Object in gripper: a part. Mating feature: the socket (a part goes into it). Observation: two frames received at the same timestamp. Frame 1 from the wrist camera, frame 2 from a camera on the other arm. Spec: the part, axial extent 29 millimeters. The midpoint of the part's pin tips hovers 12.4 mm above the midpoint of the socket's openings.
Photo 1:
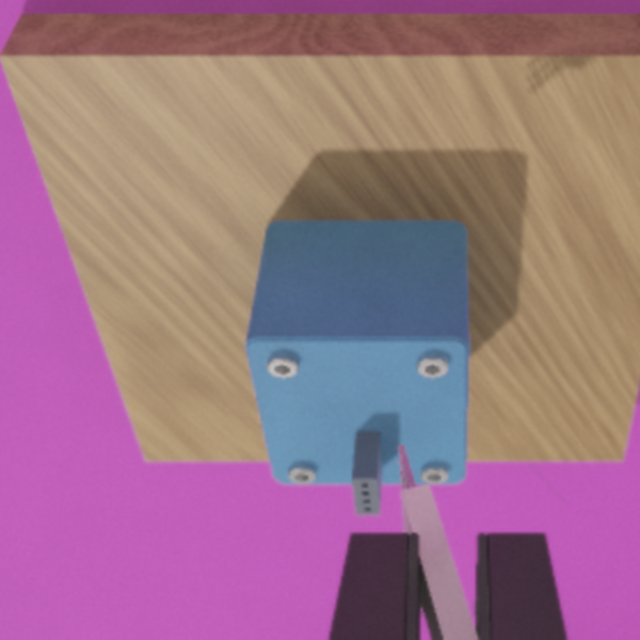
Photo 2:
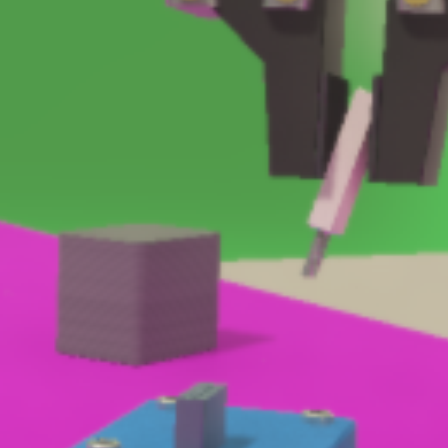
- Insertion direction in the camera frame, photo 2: [-0.04, 0.99, 0.11]
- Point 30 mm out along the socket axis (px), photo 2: [210, 170]
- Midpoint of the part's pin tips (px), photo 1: [402, 465]
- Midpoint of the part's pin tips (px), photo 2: [308, 276]
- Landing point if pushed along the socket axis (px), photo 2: [304, 357]
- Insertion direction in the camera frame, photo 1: [0.00, -0.65, 0.76]
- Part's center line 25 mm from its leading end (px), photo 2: [364, 120]
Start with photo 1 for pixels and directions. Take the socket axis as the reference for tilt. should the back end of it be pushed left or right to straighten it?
left
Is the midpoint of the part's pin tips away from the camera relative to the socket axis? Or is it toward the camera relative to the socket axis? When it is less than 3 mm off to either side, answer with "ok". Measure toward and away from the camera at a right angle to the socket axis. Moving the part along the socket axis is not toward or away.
Toward
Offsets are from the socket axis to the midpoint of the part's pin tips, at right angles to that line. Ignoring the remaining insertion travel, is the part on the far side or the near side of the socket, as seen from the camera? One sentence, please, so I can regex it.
It is on the near side.
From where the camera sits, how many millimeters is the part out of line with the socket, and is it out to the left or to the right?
4.9 mm, to the right
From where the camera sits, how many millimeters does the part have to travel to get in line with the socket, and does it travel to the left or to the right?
4.9 mm, to the left
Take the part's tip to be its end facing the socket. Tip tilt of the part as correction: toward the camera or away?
As correction, the tip should be tilted 9° toward the camera.
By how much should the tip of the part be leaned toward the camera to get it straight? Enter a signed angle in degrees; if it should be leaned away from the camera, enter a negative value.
9°
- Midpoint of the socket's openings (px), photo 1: [366, 498]
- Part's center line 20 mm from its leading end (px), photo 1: [443, 605]
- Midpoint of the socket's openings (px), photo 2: [202, 391]
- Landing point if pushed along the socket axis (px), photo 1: [405, 384]
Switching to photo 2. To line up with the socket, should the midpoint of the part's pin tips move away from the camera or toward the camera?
Toward
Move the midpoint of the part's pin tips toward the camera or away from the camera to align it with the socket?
Toward
